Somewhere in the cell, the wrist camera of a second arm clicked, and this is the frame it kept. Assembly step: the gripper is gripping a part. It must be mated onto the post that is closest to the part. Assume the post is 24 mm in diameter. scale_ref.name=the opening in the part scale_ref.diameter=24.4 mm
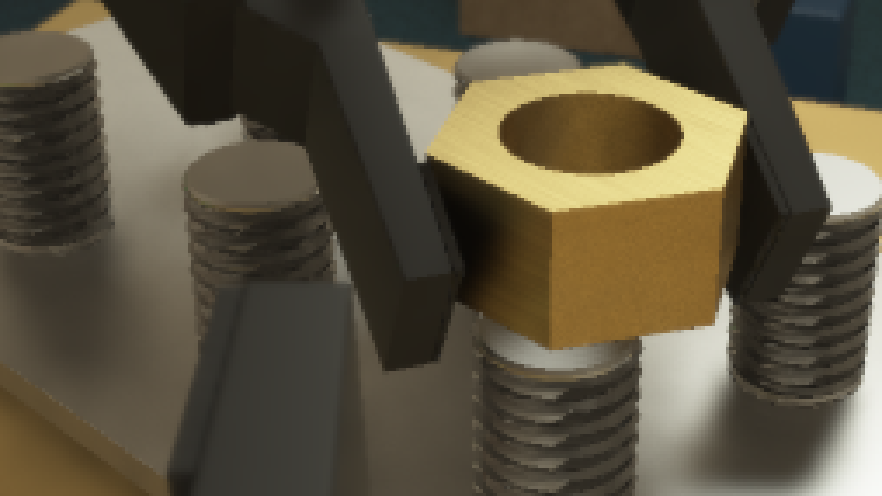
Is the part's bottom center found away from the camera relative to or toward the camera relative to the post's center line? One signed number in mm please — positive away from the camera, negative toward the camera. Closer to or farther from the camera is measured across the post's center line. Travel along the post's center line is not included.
4

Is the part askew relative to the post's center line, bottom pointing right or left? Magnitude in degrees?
0°
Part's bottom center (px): [587, 265]
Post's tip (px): [557, 325]
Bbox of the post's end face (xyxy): [479, 284, 636, 369]
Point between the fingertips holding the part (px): [608, 289]
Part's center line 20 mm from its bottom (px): [590, 134]
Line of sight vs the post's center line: 58°
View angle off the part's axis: 59°
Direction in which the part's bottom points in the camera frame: [-0.02, 0.87, 0.50]
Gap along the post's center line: 7 mm
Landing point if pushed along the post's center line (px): [586, 311]
